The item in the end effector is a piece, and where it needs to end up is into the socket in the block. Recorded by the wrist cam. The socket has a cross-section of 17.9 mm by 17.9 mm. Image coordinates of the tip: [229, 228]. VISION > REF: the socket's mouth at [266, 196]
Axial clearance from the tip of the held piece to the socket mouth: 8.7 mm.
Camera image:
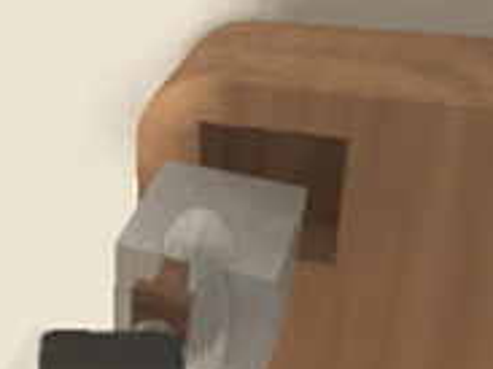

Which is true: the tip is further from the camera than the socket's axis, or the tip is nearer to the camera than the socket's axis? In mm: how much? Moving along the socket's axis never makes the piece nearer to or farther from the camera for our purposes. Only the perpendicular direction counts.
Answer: further, 0.7 mm
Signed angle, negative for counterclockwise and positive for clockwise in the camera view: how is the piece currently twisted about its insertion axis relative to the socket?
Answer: 4°
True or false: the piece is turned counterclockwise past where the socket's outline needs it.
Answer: False
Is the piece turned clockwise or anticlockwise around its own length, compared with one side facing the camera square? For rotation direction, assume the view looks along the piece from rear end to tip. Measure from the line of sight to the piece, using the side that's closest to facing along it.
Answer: anticlockwise
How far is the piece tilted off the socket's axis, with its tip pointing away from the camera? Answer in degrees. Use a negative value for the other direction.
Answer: -3
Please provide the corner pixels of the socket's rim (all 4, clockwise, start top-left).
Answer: [198, 123], [347, 141], [333, 267], [196, 244]
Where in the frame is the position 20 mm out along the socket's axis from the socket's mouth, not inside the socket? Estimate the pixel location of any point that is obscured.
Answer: [227, 286]
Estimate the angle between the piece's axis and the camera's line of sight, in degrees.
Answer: 37 degrees
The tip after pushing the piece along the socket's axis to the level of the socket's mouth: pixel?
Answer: [246, 193]
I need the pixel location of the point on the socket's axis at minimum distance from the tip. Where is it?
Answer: [251, 232]
